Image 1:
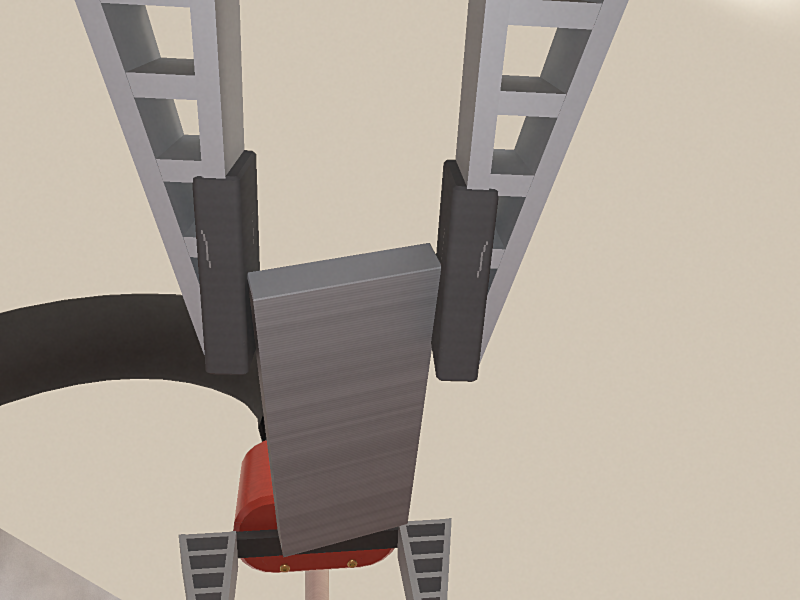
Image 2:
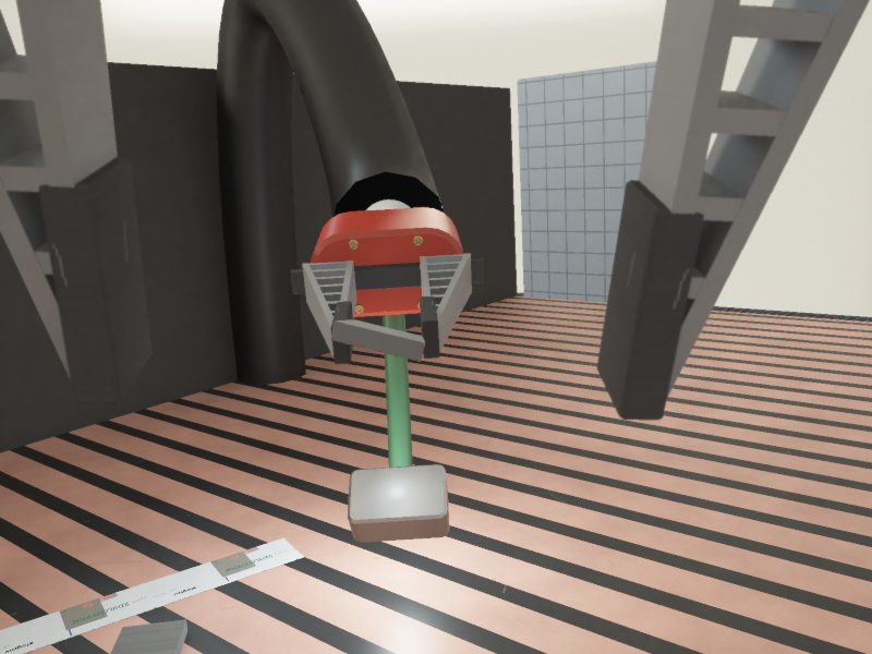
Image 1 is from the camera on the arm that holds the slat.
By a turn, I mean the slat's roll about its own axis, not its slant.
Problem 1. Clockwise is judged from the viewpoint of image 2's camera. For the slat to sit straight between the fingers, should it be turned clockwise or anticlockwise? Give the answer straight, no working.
anticlockwise

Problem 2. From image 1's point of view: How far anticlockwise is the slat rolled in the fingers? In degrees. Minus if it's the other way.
17
